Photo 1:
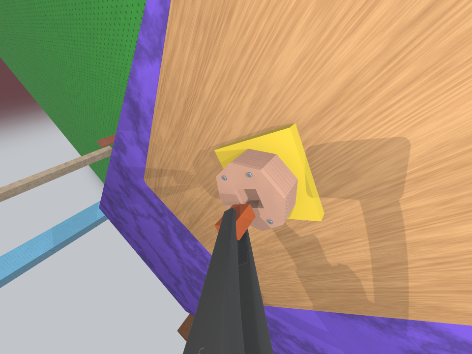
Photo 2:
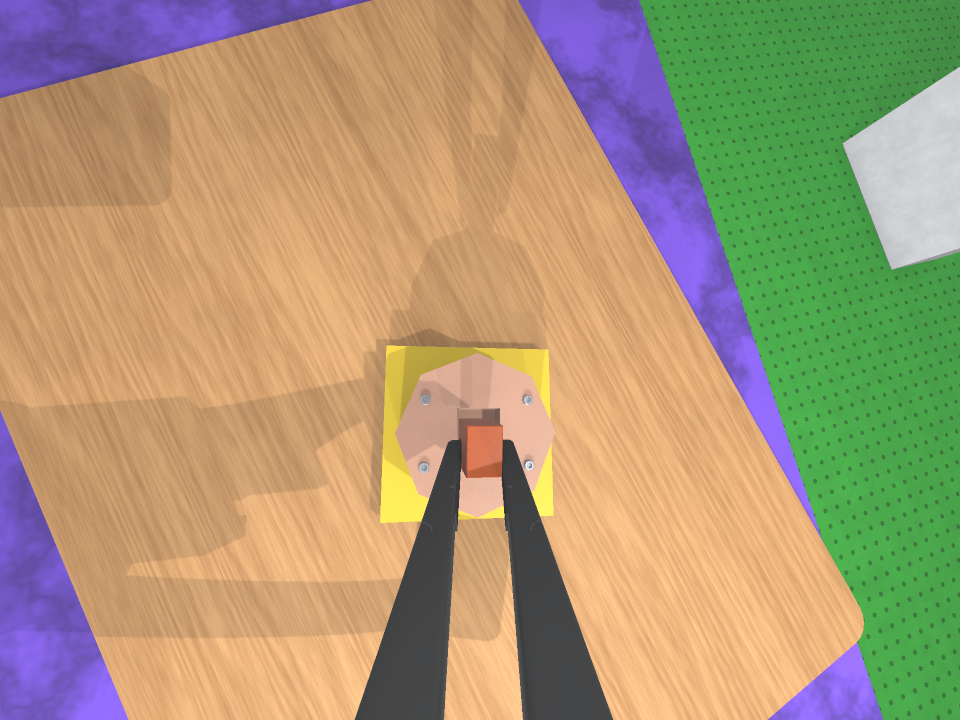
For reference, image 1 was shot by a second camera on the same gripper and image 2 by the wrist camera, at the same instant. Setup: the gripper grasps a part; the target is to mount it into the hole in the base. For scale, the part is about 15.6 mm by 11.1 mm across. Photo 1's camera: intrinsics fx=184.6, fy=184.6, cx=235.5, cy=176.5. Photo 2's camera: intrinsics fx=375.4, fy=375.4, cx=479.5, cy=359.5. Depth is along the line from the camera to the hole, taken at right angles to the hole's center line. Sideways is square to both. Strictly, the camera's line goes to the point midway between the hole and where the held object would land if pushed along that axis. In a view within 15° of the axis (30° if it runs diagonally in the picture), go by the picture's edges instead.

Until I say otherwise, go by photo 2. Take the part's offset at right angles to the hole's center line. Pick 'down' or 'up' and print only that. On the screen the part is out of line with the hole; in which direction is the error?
down

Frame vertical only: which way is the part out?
Toward the bottom

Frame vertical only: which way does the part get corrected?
Toward the top

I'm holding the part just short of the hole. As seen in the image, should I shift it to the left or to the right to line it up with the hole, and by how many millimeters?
To the right, 3 mm

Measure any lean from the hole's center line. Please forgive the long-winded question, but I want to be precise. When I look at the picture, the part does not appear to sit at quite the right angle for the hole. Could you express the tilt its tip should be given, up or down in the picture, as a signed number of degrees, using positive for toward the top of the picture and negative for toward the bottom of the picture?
-5°

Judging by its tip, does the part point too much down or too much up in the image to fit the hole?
up

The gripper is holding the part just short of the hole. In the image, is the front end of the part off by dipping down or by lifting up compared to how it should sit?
up
